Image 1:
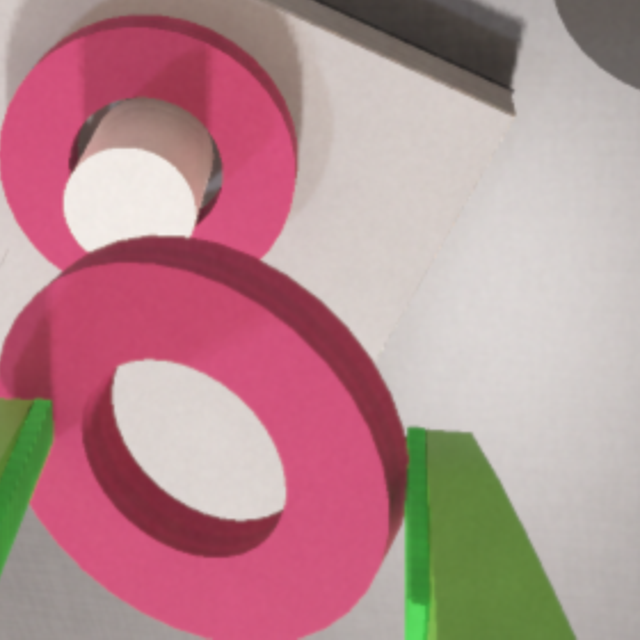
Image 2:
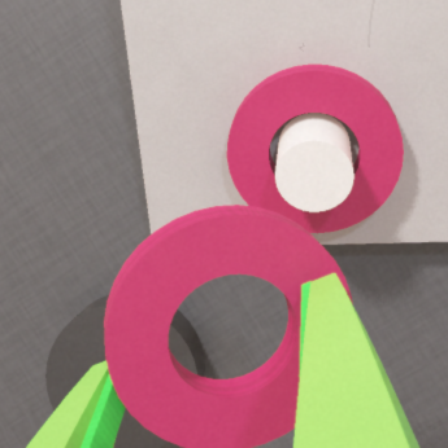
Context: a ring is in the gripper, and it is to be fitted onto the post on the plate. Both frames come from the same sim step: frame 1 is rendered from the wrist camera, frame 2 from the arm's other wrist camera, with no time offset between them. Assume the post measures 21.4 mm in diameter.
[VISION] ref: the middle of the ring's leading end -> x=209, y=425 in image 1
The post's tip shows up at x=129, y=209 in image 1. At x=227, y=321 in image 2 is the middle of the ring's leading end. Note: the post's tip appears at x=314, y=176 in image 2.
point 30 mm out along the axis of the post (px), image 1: x=89, y=302
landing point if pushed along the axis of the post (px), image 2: x=247, y=203
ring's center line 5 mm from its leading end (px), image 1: x=190, y=449
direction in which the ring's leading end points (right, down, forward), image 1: [0.41, -0.35, 0.84]

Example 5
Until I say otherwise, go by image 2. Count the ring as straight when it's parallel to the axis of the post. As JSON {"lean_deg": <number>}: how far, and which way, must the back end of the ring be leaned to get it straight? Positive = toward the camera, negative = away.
{"lean_deg": -11.6}
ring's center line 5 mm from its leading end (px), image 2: x=231, y=331
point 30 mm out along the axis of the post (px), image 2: x=314, y=228
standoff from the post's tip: 0.057 m
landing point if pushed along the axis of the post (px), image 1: x=255, y=218
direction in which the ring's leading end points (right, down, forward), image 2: [-0.20, -0.19, 0.96]

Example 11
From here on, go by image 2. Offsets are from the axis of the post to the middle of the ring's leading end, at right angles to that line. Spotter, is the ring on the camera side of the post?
No

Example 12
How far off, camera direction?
10 mm too far from the camera.
